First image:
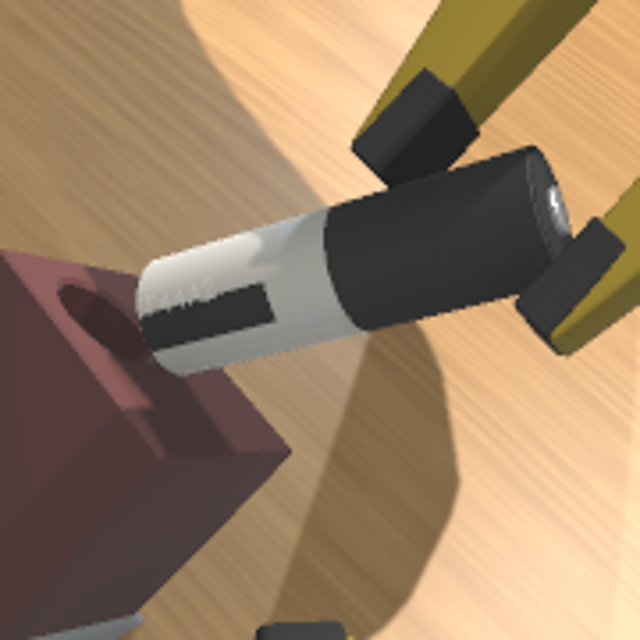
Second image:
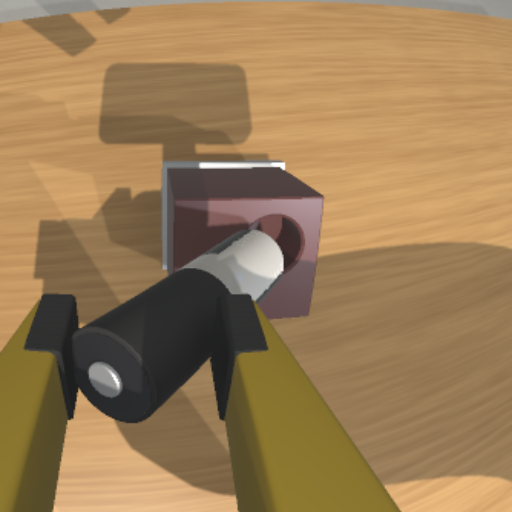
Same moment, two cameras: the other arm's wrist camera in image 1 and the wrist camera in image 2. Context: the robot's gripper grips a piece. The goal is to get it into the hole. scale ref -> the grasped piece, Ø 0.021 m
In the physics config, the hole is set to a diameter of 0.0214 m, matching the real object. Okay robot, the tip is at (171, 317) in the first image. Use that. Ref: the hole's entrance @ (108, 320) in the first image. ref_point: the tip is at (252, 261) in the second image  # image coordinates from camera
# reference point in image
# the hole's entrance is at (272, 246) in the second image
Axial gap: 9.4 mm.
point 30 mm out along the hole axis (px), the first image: (209, 194)
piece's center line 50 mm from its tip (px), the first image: (433, 246)
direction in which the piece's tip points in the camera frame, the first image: [-0.77, 0.23, 0.60]
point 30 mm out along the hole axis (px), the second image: (301, 287)
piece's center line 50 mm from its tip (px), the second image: (166, 333)
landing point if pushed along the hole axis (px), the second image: (246, 250)
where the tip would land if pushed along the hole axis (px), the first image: (139, 355)
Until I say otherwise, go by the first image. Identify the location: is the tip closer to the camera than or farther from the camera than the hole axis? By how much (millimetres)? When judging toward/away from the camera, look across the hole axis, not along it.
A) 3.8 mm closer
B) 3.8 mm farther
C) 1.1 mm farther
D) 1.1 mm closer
A
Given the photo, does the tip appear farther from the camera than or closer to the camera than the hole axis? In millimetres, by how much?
closer, 3.8 mm
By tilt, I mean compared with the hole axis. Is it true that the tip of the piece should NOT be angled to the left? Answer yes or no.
yes
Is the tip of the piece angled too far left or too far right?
Too far left
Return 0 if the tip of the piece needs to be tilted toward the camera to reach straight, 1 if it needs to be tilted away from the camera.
0
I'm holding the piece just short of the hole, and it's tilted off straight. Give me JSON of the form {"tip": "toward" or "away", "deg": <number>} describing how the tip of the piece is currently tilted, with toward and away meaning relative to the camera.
{"tip": "away", "deg": 21}
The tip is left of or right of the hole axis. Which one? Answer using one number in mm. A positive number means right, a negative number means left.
8.4
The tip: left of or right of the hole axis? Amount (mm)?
right, 8.4 mm
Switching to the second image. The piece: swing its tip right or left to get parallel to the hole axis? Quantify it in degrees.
left, 35°
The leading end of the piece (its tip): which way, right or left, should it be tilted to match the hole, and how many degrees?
Left, 35°
